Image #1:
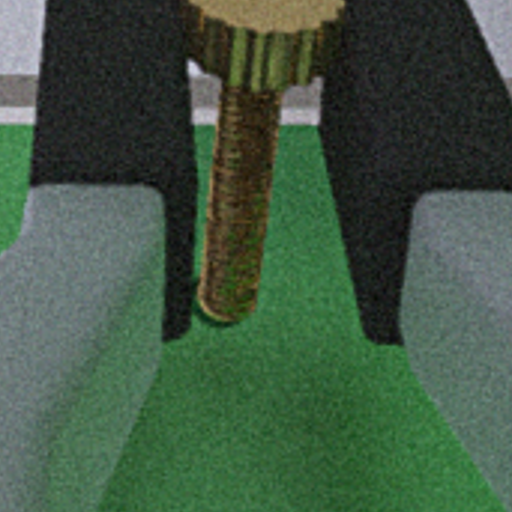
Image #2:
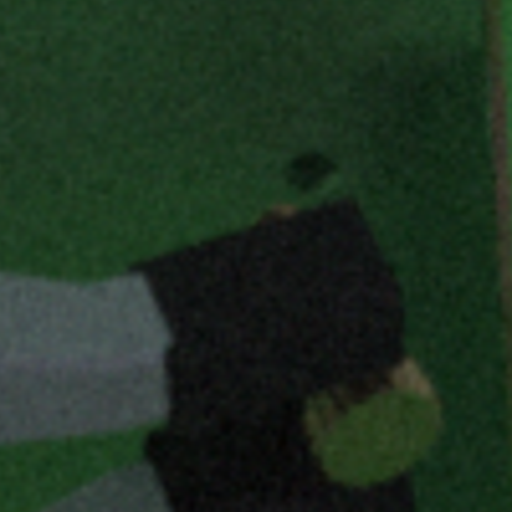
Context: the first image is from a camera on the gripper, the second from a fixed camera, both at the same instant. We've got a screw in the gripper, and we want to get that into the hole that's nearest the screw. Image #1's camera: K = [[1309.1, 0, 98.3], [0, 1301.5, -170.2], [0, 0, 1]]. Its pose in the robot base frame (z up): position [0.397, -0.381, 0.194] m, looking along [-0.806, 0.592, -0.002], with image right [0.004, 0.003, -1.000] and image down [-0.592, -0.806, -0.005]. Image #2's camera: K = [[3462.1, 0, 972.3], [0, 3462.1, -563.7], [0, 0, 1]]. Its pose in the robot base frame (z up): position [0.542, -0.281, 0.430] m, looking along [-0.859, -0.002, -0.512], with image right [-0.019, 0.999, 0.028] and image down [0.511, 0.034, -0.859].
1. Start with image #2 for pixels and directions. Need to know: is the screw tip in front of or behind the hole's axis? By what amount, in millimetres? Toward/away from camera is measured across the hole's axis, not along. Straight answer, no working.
0.4 mm behind
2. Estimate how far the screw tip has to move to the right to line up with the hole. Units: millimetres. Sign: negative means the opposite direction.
3.4
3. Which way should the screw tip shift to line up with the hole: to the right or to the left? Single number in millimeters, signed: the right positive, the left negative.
3.4
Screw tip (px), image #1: (227, 301)
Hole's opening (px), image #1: (218, 297)
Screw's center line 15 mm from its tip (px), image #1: (243, 157)
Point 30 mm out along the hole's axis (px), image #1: (246, 106)
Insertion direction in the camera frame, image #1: [0.00, 0.72, 0.70]
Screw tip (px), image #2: (276, 221)
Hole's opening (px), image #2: (311, 174)
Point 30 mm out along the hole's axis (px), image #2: (306, 393)
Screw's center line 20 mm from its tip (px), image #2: (343, 359)
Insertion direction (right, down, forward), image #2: [-0.15, -0.51, 0.85]
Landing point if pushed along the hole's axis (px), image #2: (278, 178)
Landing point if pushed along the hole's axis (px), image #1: (222, 334)
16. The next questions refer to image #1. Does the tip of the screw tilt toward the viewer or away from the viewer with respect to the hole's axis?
Toward
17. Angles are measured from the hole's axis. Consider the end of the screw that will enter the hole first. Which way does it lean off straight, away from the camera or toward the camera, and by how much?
Toward the camera, 20°
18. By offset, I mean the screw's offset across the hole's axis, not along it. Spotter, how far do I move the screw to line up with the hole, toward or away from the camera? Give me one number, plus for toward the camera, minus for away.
-3.3 mm
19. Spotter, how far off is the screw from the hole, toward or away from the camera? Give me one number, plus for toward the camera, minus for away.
+3.3 mm
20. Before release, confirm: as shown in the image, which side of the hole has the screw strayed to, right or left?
Right
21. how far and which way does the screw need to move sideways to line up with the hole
0.8 mm left
